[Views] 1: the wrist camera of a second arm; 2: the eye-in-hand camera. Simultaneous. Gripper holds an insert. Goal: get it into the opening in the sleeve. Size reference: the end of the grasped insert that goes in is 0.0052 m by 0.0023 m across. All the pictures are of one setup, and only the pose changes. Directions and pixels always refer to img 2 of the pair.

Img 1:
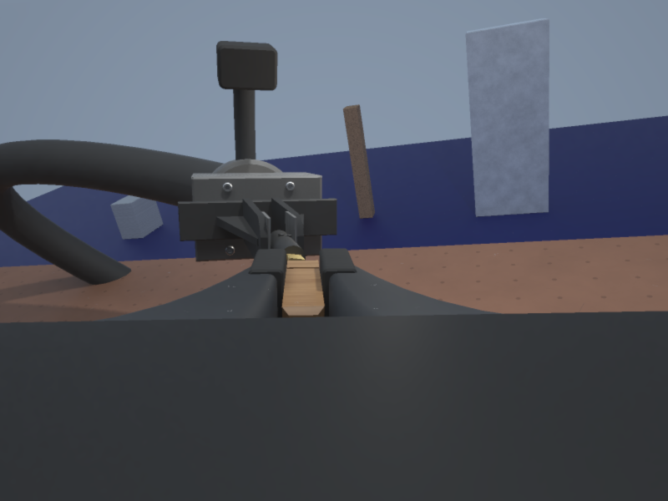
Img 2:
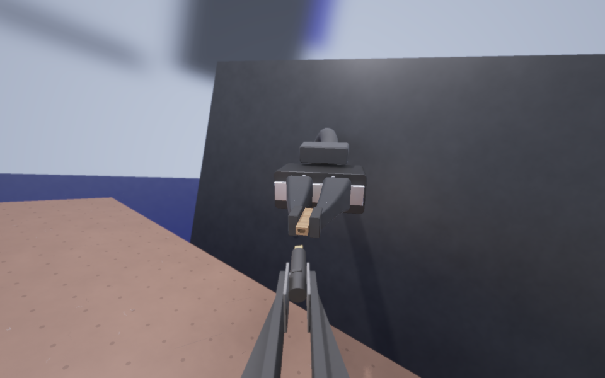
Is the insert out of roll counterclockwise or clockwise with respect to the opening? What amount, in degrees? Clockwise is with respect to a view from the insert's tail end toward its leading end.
Counterclockwise, 8.4°

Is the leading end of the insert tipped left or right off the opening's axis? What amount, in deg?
Left, 10.6°

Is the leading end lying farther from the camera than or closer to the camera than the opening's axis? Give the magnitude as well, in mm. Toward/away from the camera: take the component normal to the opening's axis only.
Farther, 1.2 mm
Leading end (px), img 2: [298, 247]
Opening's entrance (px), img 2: [301, 231]

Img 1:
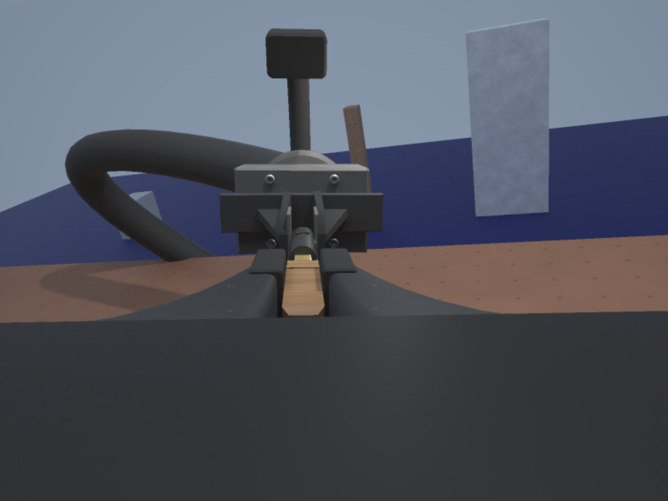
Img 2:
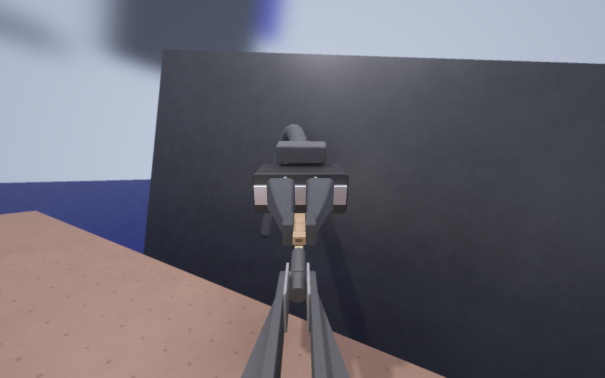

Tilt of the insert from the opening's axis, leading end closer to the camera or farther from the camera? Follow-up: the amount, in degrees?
0.0°

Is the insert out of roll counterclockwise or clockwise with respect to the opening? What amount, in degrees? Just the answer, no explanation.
0.0°

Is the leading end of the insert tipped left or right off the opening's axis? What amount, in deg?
0.0°

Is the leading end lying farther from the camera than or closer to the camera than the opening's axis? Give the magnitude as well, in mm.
0.0 mm
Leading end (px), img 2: [298, 247]
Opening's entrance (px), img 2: [299, 240]

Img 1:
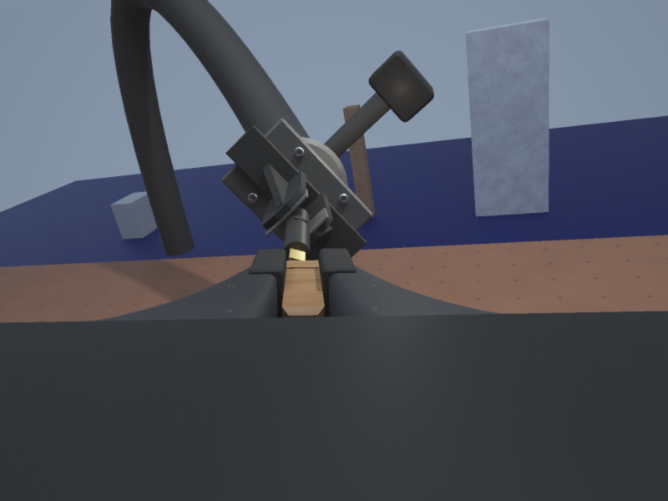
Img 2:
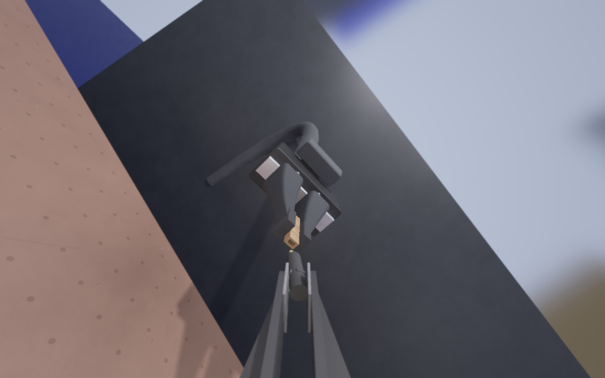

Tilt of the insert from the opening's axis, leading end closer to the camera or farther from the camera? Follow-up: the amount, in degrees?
Farther, 8.1°

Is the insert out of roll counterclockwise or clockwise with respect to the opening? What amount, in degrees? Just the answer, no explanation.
Counterclockwise, 17.9°

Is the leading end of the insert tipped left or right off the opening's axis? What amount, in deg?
Left, 6.5°

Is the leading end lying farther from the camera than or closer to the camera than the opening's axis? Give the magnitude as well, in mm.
Farther, 1.2 mm
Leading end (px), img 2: [292, 252]
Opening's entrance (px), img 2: [291, 242]

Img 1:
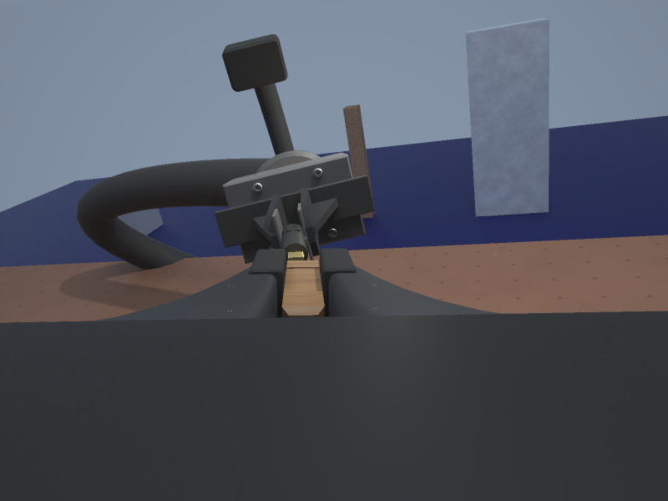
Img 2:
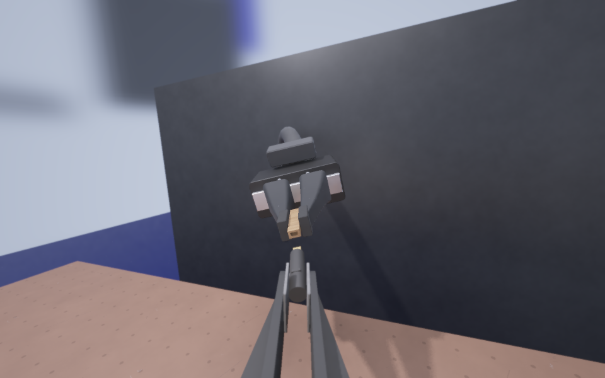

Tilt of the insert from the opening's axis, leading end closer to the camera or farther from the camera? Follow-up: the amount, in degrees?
Farther, 2.0°

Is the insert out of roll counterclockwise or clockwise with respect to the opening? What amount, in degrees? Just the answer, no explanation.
Clockwise, 1.7°

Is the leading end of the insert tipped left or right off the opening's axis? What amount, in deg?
Left, 1.9°

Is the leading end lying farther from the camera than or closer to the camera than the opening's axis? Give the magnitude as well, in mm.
Farther, 0.7 mm
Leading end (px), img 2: [297, 248]
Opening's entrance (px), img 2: [294, 233]

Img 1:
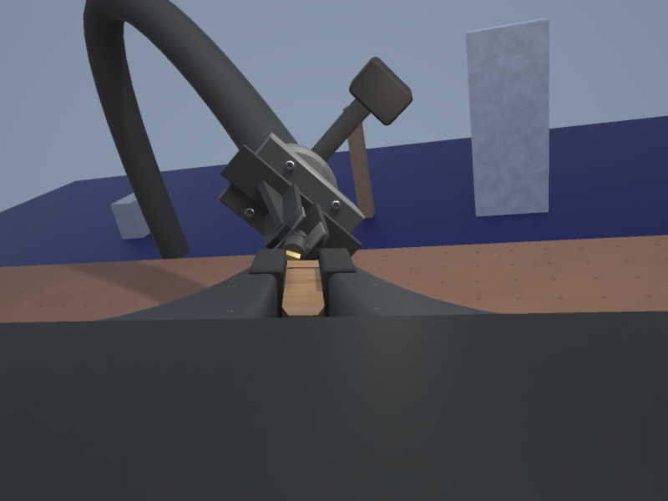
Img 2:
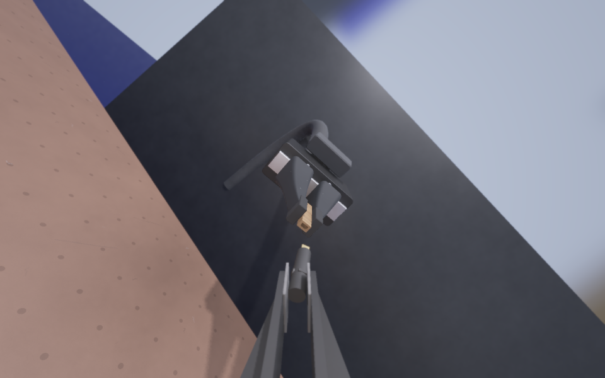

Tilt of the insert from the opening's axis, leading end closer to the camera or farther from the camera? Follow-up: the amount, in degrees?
Closer, 0.6°

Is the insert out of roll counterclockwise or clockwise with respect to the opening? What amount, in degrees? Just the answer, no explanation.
Counterclockwise, 17.5°

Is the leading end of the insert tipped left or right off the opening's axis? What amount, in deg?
Right, 3.3°

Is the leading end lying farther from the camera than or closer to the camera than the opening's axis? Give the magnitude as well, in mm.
Farther, 3.8 mm
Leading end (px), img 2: [305, 246]
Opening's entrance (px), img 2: [304, 226]

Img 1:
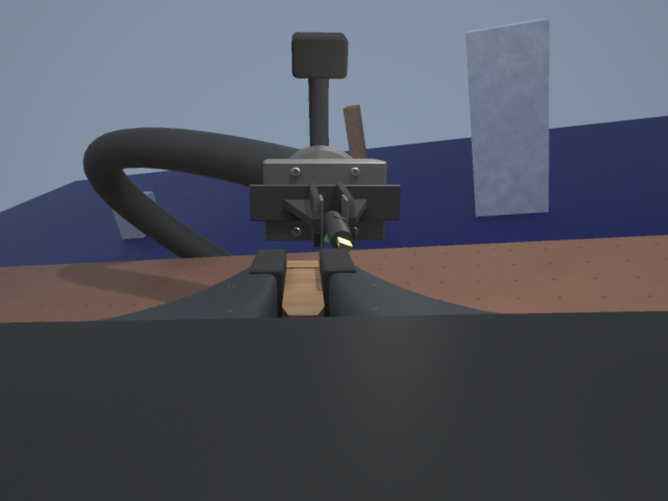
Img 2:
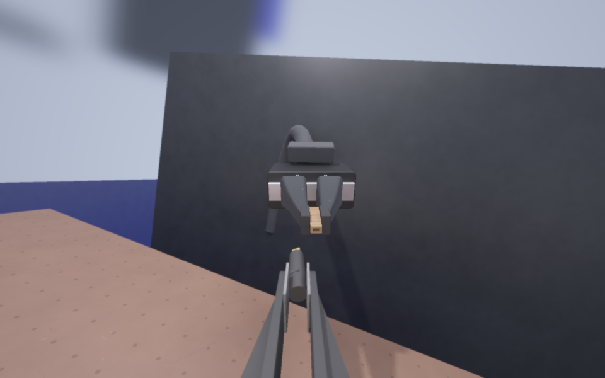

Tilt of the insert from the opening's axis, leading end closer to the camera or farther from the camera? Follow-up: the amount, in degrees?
Farther, 3.7°

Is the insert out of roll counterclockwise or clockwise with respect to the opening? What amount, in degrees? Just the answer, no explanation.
Counterclockwise, 20.8°

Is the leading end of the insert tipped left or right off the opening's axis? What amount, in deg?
Left, 2.9°

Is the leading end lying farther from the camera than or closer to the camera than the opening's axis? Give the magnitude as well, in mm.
Closer, 1.2 mm
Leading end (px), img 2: [296, 250]
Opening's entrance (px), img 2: [316, 230]
